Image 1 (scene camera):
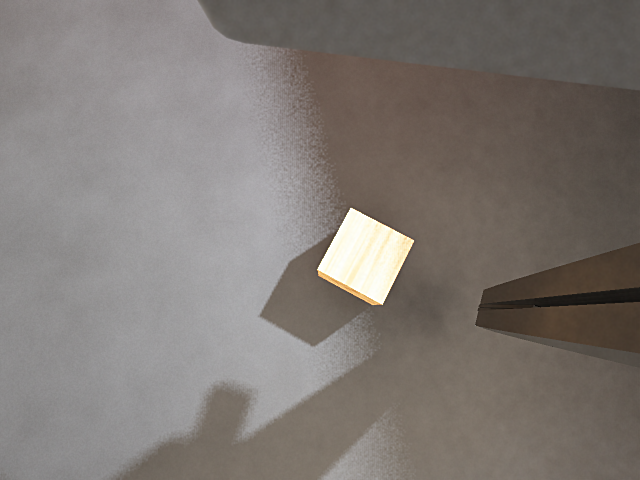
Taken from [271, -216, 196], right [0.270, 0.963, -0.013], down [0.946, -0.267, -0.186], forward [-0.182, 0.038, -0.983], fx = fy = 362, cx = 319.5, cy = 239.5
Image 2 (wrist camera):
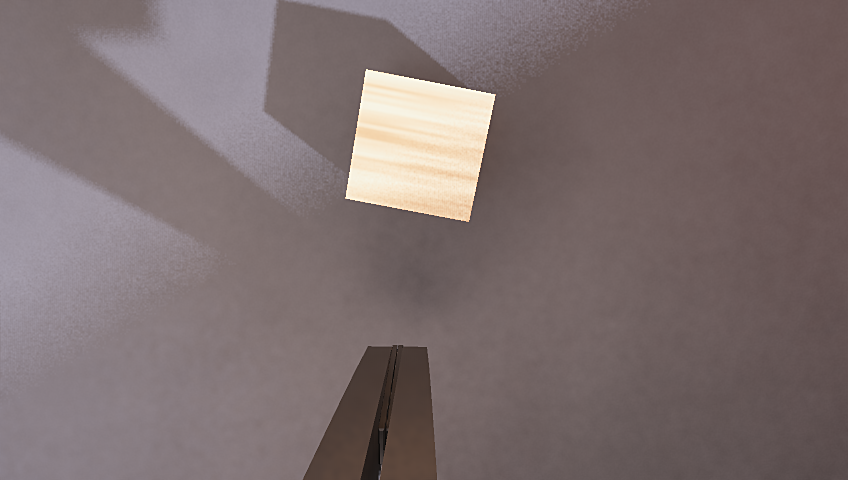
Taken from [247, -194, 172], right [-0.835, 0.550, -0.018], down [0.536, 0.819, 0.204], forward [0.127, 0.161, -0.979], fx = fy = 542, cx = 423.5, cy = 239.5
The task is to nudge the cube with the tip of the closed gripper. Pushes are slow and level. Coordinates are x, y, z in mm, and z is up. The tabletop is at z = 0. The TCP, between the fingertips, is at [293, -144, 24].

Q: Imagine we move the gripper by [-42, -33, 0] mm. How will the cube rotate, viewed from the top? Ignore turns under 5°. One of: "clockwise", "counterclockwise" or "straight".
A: counterclockwise

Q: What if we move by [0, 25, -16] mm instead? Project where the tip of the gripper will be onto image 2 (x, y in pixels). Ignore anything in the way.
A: [443, 397]
